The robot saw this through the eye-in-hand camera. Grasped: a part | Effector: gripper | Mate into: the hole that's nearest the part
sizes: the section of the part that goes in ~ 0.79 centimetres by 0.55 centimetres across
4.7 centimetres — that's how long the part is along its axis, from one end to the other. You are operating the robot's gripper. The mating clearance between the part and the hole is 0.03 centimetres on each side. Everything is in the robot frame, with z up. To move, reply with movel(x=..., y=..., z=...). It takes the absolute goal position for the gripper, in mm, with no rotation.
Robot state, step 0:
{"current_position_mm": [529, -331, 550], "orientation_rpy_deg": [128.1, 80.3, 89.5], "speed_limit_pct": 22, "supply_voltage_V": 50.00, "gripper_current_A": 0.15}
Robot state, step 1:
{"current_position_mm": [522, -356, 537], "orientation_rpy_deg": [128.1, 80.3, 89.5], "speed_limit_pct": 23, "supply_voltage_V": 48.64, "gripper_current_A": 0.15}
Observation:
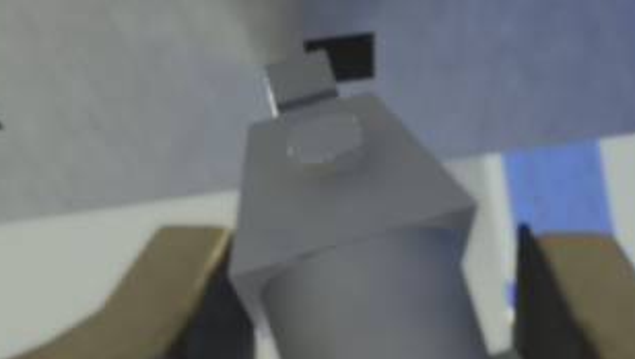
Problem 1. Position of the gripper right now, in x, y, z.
[522, -356, 537]
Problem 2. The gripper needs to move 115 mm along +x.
movel(x=637, y=-356, z=537)
